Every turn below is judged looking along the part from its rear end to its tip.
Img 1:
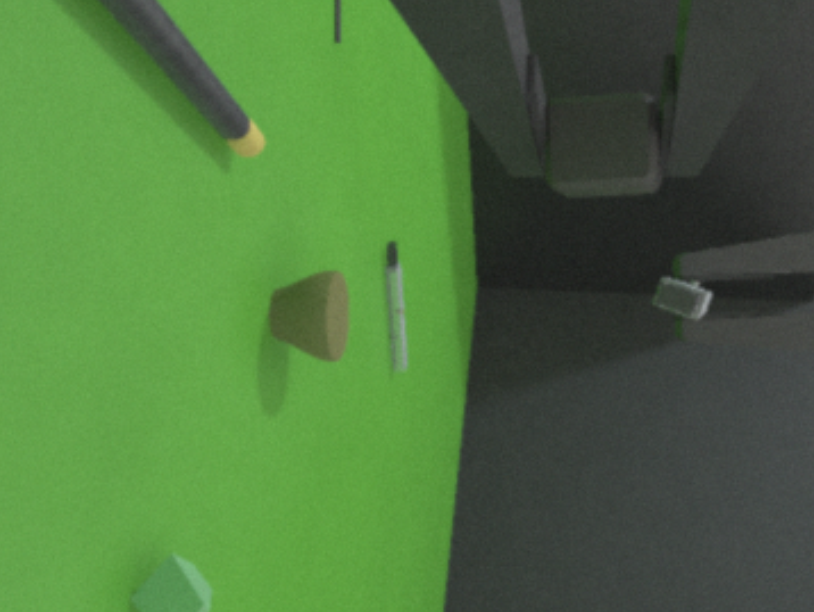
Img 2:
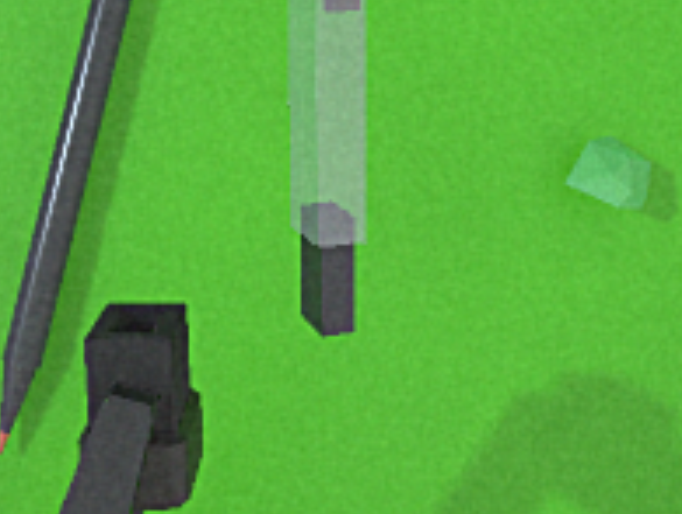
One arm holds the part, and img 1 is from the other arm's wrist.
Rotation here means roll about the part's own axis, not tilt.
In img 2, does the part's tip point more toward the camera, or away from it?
away

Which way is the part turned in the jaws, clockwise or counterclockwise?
counterclockwise
